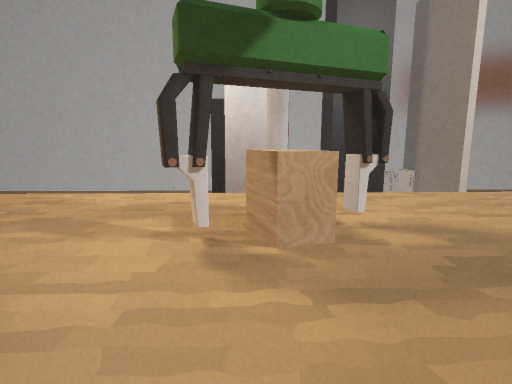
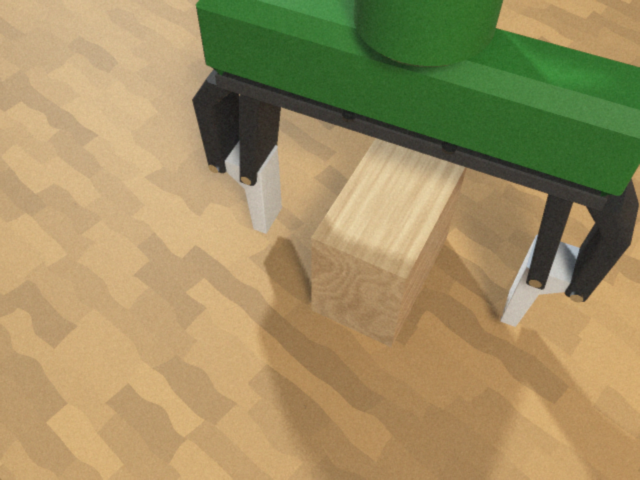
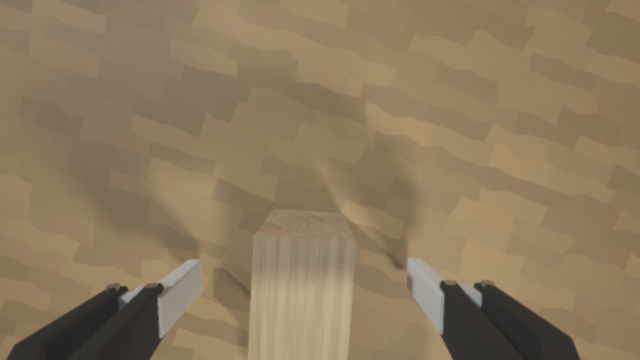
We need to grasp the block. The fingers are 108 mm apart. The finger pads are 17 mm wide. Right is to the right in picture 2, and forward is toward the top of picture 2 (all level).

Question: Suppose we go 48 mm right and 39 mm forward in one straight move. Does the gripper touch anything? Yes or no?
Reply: No
